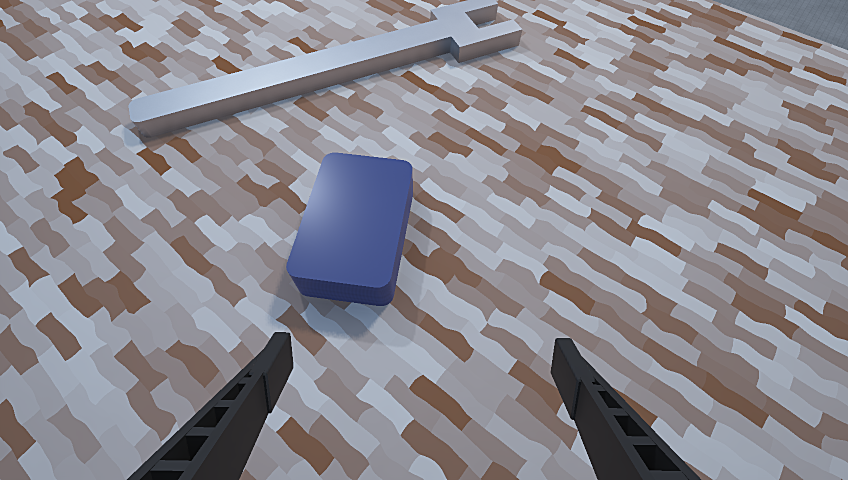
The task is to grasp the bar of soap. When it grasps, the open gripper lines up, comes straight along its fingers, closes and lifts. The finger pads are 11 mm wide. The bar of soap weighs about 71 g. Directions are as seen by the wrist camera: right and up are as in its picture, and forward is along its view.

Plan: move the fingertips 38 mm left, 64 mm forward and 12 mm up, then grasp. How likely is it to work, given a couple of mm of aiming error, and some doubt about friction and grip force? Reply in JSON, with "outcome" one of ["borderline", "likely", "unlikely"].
{"outcome": "unlikely"}
